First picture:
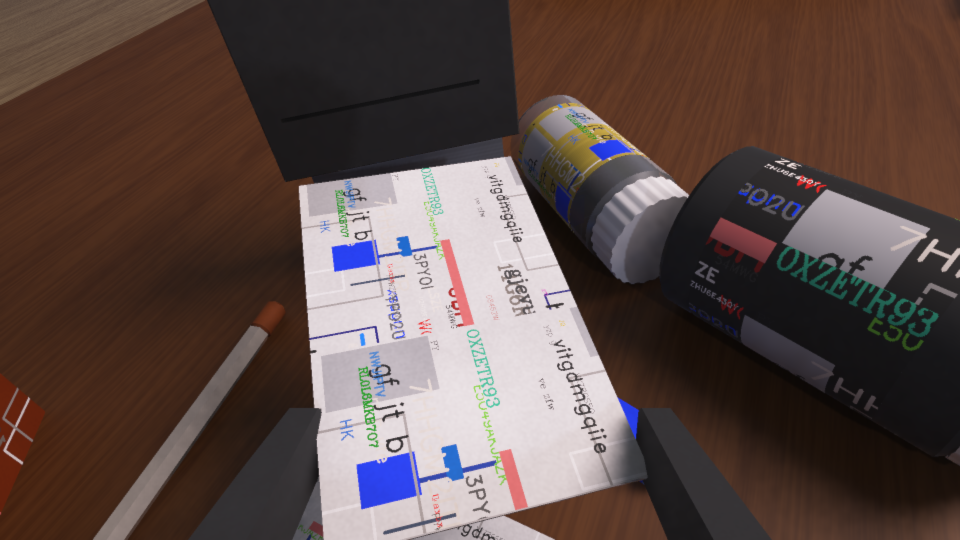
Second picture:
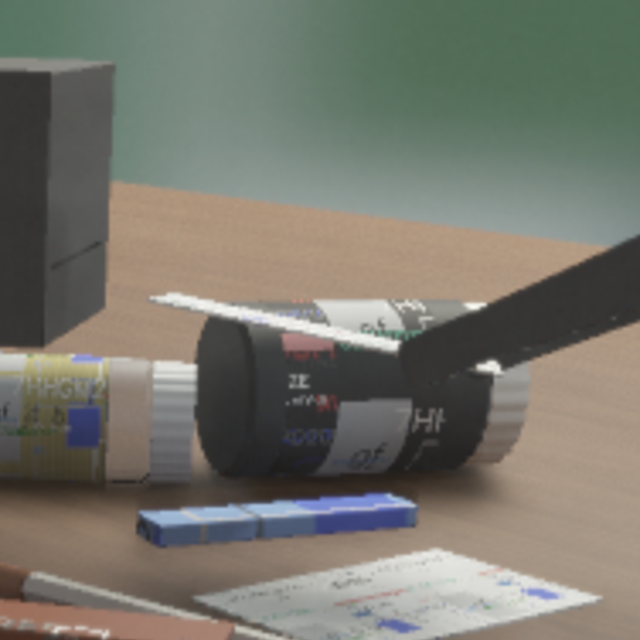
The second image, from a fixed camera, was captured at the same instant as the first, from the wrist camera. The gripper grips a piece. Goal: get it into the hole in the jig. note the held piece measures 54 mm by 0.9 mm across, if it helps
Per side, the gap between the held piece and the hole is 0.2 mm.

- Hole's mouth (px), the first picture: (381, 101)
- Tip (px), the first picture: (408, 171)
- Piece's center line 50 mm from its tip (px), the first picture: (449, 332)
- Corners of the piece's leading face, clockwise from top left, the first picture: (304, 184), (505, 156), (505, 159), (305, 187)
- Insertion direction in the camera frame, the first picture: [-0.19, -0.66, 0.73]
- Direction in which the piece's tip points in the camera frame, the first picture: [-0.24, -0.75, 0.61]
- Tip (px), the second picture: (161, 297)
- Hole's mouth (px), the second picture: (76, 255)
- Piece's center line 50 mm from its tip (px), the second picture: (356, 339)
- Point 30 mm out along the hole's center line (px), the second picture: (194, 262)
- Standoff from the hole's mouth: 22 mm
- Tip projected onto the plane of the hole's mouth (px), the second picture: (78, 292)
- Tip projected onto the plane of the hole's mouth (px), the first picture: (401, 130)
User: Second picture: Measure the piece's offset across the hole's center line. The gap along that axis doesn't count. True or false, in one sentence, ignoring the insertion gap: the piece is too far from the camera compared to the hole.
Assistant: True, it is too far from the camera.
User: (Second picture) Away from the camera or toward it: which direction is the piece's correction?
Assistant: Toward the camera.
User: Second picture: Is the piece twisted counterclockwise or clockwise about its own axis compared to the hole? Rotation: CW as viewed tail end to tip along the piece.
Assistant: Clockwise
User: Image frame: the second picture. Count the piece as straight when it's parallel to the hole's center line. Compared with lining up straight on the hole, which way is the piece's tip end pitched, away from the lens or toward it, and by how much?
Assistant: Toward the lens, 4°
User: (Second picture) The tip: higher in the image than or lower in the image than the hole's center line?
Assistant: Lower
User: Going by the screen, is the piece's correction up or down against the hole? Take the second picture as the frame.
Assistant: The correction is up on the screen.
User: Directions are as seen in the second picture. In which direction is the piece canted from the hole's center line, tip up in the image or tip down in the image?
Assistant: Up
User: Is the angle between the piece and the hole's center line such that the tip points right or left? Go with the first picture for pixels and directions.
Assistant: Left
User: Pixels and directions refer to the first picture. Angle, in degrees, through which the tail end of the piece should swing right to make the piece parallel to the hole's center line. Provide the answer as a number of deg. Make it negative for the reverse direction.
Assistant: -3
